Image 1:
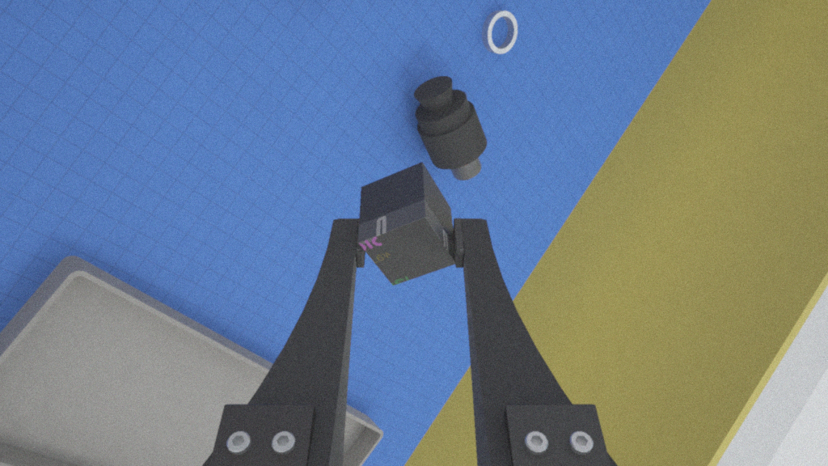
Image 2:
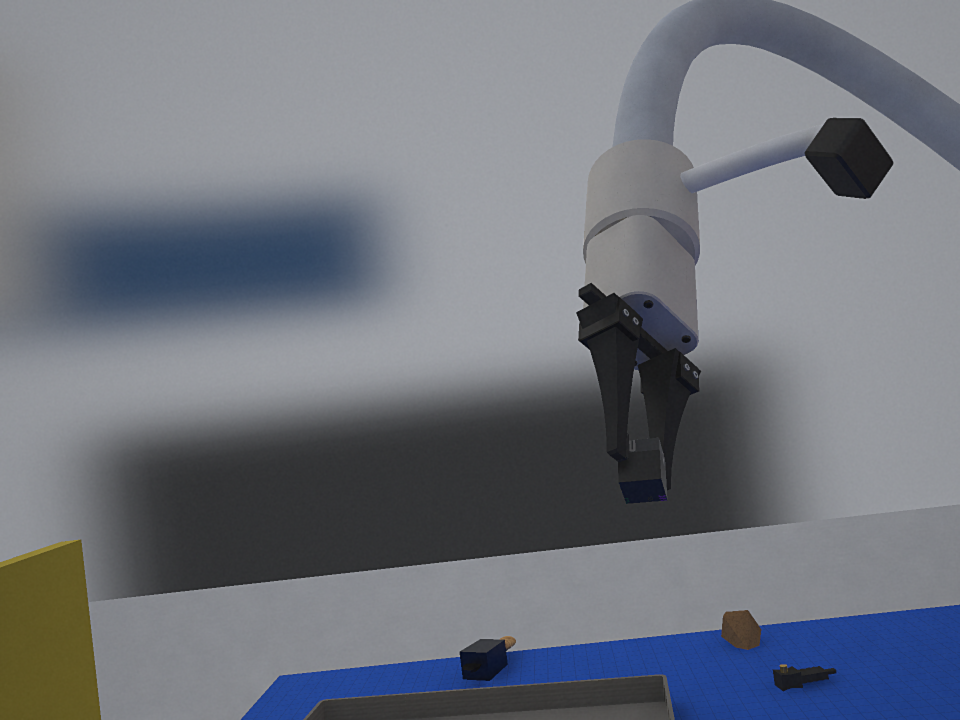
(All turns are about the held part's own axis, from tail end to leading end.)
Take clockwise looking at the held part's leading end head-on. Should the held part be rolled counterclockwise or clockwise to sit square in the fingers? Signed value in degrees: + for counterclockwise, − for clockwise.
+27
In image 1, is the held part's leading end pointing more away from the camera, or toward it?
away
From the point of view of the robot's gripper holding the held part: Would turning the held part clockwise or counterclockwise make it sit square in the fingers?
clockwise
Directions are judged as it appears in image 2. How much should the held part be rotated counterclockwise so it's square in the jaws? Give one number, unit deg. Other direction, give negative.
+27
